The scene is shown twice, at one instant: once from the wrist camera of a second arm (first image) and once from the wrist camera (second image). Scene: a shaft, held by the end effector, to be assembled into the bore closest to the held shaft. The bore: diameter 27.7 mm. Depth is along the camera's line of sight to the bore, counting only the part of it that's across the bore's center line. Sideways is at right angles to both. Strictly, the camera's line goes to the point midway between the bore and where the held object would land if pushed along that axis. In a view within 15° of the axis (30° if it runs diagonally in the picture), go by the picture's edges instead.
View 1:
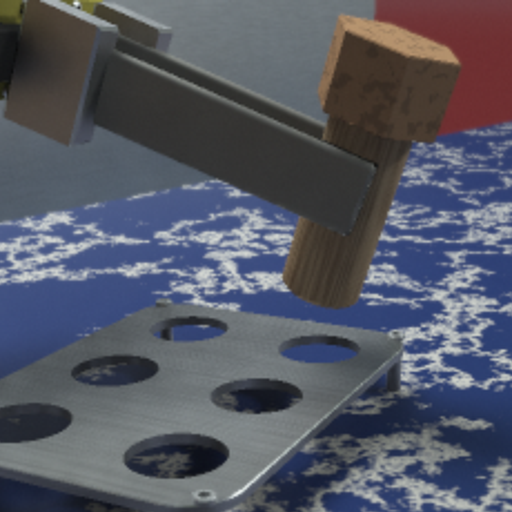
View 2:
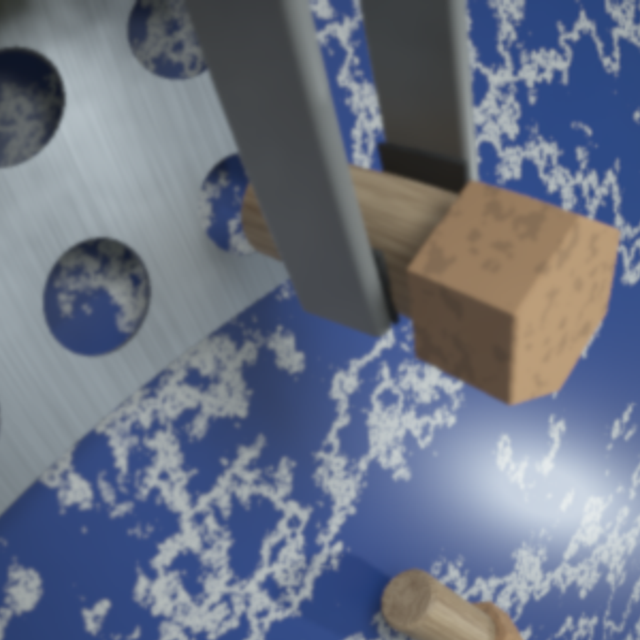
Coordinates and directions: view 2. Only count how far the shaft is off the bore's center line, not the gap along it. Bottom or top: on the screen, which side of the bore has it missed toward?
bottom
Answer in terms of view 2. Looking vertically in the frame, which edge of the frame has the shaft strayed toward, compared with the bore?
The bottom edge
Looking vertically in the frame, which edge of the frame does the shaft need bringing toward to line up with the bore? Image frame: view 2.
The top edge
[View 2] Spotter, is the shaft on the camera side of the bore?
Yes
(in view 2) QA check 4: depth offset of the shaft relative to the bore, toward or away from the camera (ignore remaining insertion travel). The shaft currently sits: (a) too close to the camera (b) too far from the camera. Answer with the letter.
a
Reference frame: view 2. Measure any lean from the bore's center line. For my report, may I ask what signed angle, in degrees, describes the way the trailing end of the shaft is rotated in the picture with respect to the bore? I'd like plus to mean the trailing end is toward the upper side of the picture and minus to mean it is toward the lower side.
-17°
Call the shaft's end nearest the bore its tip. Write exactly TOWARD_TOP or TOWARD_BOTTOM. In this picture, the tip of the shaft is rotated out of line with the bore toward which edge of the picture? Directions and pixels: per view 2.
TOWARD_TOP
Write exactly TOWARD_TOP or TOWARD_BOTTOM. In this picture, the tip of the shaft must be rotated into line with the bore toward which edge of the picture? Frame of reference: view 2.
TOWARD_BOTTOM
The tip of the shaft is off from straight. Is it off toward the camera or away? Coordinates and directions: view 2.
toward
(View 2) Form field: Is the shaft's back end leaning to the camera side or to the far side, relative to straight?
The back end leans 6° to the far side.
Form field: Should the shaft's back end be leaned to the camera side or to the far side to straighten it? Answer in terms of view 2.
The back end should be leaned 6° to the camera side.
